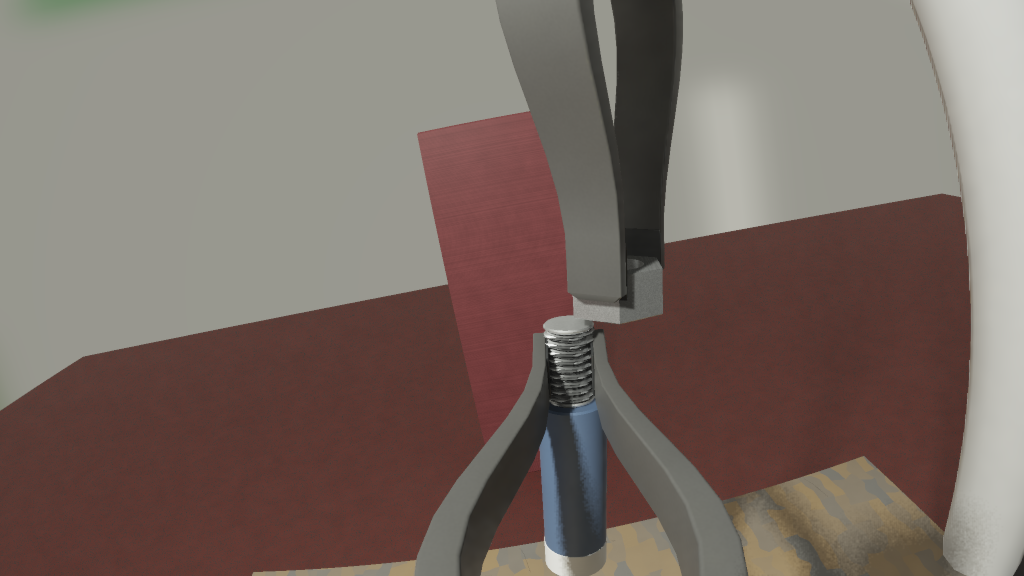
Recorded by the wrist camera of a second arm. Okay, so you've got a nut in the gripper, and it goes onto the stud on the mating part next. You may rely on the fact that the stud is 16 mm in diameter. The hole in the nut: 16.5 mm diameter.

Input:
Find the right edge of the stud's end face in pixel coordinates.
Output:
[592, 322]

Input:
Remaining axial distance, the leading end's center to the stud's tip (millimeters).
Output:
4 mm

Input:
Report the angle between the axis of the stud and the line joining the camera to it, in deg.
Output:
72 degrees

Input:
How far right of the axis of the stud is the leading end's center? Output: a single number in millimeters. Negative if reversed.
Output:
15

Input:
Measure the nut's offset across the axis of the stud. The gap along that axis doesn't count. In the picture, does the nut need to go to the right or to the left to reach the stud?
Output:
It needs to go to the left.

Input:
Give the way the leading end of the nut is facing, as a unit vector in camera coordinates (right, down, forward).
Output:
[0.08, 0.97, 0.25]

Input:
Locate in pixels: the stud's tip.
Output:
[568, 322]

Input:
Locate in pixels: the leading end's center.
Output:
[617, 309]

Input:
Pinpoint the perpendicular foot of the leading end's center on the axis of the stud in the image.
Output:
[567, 309]

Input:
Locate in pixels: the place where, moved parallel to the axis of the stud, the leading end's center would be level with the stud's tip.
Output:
[617, 322]
